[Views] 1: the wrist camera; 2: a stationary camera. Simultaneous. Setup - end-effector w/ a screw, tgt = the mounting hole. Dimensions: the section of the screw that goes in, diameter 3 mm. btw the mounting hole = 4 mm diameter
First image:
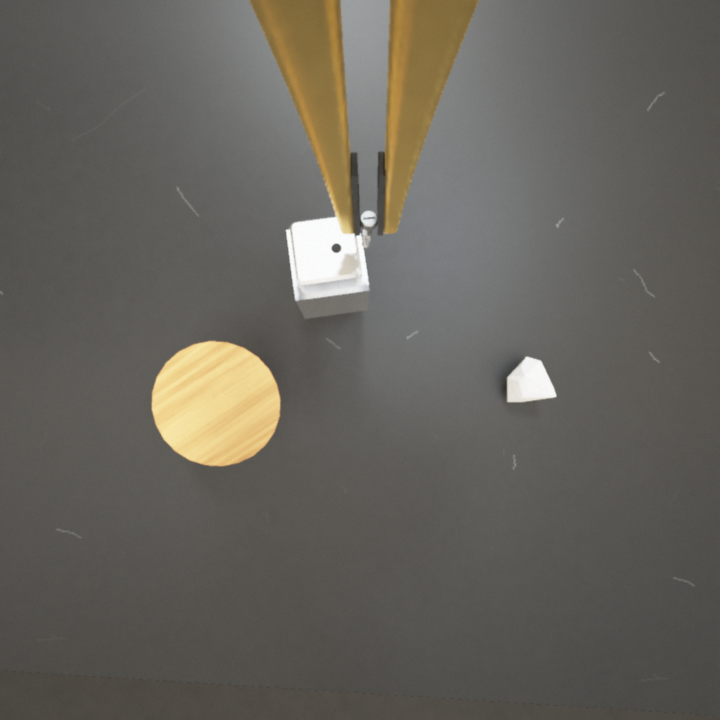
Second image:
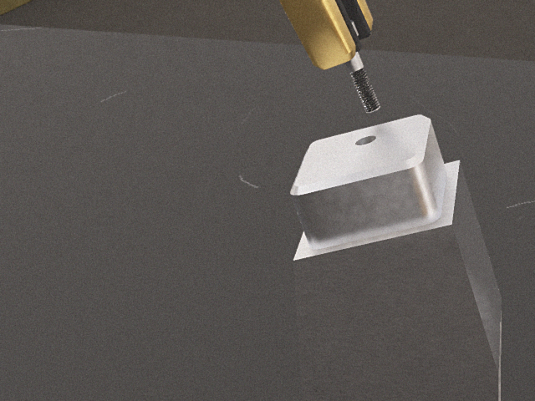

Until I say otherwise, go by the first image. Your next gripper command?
Tilt the screw's tail end 3.3° left and 5.8° toward the camera, pivoting on its leading end. Move the screw 11 mm left. Then slide it straight in.
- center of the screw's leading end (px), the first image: (365, 244)
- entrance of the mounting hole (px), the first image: (336, 248)
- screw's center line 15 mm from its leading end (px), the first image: (368, 222)
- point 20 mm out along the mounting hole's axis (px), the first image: (333, 224)
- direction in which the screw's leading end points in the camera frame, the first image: [-0.06, 0.25, 0.97]
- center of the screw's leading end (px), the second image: (373, 110)
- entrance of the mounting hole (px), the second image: (365, 140)
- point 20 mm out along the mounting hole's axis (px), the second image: (332, 38)
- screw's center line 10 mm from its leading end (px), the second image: (353, 61)
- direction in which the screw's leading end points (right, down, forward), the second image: [0.40, 0.88, 0.25]
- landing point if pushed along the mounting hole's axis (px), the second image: (376, 119)
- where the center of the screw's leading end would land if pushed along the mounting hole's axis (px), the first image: (365, 246)
